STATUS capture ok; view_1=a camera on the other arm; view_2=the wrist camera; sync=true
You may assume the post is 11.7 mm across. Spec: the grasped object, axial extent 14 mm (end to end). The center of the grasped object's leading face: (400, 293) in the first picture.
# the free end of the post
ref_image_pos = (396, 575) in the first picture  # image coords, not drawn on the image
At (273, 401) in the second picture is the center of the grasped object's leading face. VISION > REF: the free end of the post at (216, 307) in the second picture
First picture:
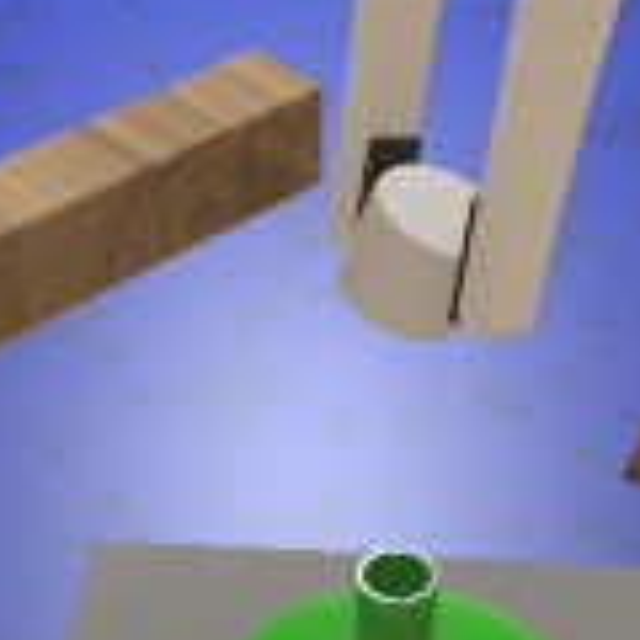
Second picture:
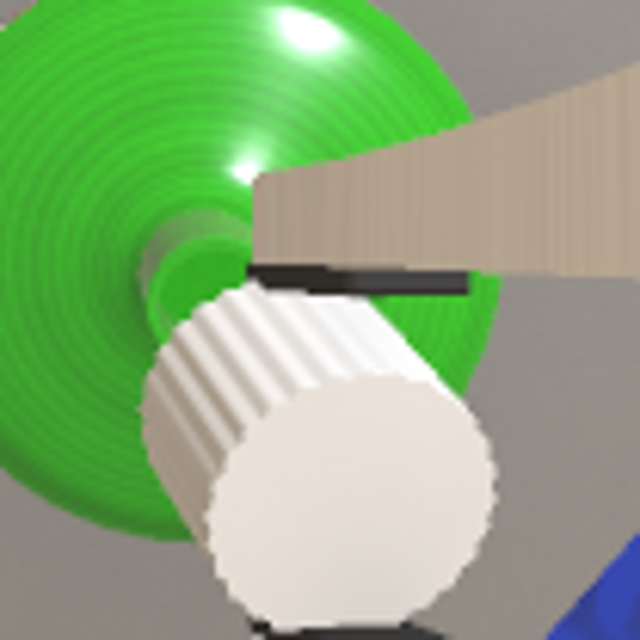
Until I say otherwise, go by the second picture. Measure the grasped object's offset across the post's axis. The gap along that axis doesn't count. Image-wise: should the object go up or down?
Down

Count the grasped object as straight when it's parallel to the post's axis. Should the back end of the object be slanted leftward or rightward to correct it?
It should be slanted leftward.

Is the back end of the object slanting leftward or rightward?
It slants rightward.

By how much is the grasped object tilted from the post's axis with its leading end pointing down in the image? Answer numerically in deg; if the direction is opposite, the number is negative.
-13.6

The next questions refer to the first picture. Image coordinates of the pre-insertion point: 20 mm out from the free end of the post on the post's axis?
(400, 466)

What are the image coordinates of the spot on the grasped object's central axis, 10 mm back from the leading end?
(429, 236)

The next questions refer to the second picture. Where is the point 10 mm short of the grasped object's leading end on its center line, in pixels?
(326, 473)

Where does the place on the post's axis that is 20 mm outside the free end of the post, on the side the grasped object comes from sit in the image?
(231, 353)

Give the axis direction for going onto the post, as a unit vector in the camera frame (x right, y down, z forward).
[0.11, -0.13, 0.99]

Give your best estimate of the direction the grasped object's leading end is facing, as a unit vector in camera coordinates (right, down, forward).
[-0.14, -0.36, 0.92]

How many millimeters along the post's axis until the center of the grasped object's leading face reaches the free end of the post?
47 mm

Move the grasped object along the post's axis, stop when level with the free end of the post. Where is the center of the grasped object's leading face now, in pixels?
(227, 282)

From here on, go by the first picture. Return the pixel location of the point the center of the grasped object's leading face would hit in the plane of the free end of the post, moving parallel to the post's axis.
(393, 564)

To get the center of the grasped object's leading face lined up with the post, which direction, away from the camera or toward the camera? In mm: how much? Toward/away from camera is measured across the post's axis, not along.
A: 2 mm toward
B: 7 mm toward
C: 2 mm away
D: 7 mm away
A

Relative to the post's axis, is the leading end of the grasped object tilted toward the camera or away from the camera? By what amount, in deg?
2.8 deg away

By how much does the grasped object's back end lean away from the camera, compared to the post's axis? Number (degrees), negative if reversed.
-2.8
